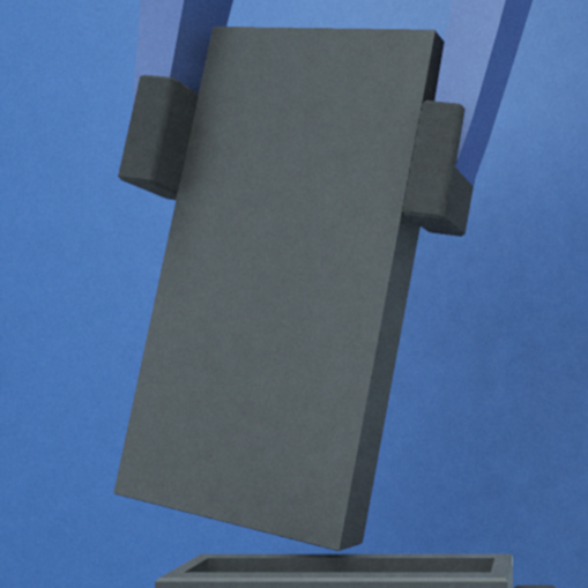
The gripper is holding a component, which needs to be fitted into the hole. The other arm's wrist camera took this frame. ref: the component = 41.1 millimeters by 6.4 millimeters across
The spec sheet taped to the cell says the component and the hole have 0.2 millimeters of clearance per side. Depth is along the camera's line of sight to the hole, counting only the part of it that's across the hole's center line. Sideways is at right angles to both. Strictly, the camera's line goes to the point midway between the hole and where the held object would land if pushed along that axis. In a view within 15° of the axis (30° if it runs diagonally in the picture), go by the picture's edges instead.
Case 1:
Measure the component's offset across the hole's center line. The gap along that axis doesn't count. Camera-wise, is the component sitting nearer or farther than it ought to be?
farther
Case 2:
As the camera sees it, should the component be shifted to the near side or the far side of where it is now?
the near side
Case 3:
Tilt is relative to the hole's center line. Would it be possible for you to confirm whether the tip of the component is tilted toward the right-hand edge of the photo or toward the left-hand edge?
It is tilted toward the left-hand edge.
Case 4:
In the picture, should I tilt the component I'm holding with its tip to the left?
No
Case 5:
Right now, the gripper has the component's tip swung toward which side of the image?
Left
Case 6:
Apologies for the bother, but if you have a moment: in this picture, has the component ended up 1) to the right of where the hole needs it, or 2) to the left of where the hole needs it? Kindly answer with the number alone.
2
